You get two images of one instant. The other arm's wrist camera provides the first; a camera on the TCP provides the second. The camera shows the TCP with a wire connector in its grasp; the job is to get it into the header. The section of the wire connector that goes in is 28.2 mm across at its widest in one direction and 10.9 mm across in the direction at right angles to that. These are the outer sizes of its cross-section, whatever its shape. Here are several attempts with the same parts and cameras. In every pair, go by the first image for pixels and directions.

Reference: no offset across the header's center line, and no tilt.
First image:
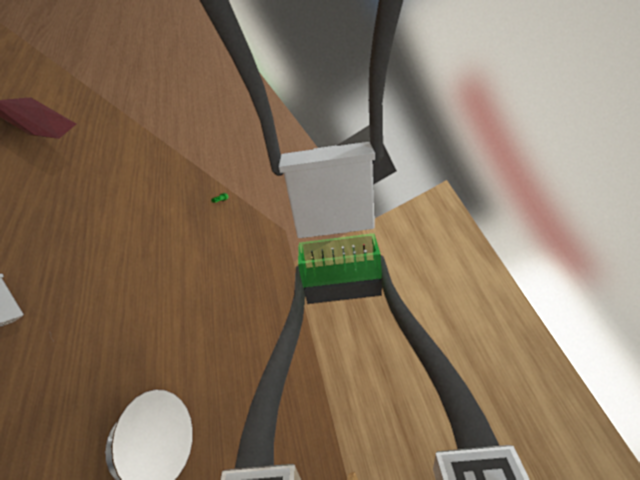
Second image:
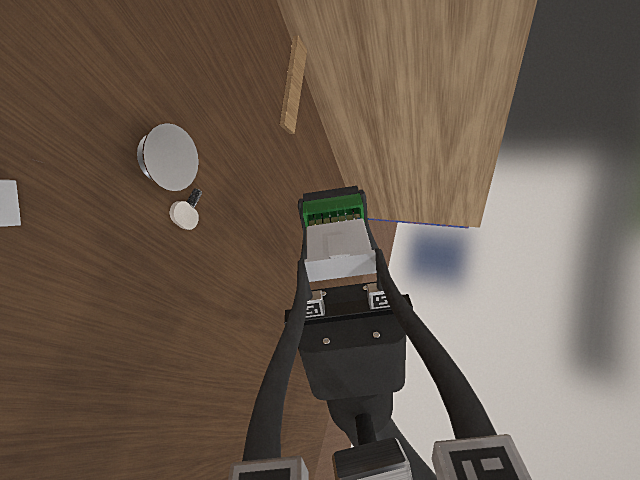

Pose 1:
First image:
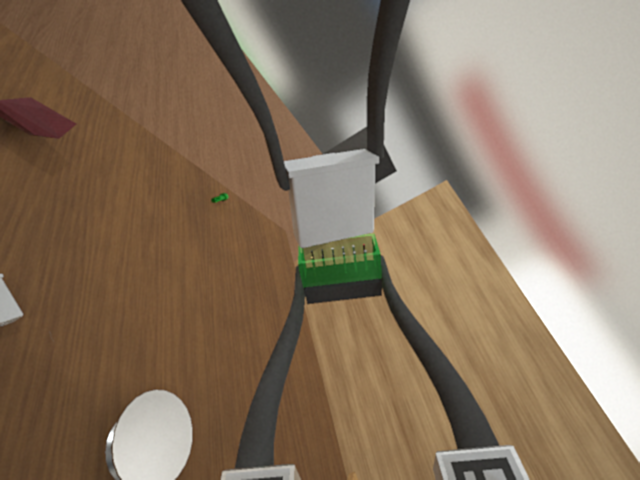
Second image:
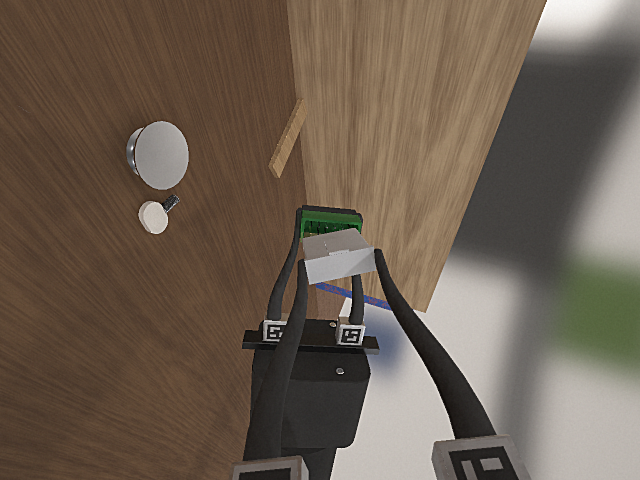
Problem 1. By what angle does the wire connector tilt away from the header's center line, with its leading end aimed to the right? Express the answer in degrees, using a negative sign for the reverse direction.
-4

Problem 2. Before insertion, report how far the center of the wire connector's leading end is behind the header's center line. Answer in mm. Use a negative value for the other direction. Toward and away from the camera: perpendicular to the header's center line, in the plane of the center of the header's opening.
-2.1
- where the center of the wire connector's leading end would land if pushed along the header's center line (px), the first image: (335, 251)
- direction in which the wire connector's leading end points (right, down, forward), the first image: [0.07, 0.86, 0.51]

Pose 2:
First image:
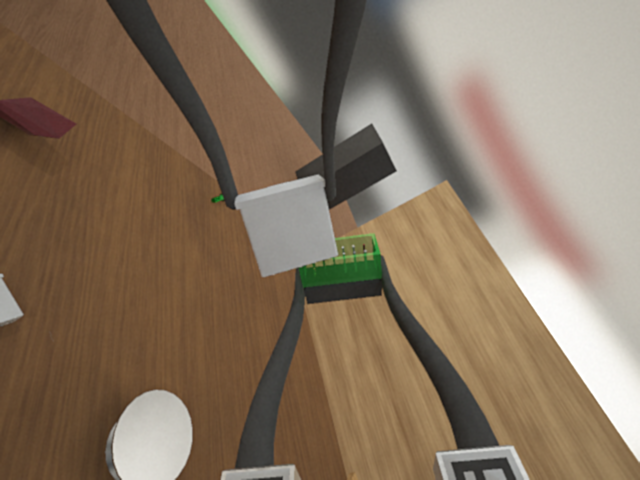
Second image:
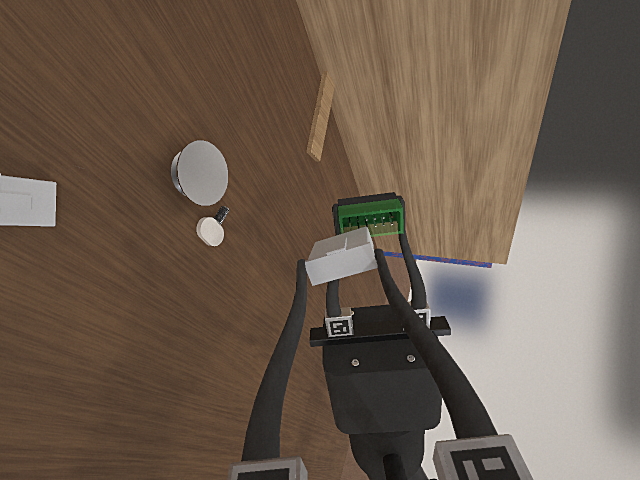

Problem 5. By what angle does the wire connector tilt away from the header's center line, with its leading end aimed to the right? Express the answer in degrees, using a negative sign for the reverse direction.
3

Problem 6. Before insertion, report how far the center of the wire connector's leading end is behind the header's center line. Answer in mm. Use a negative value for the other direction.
-6.7
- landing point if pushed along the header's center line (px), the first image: (299, 265)
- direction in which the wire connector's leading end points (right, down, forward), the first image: [0.21, 0.90, 0.39]
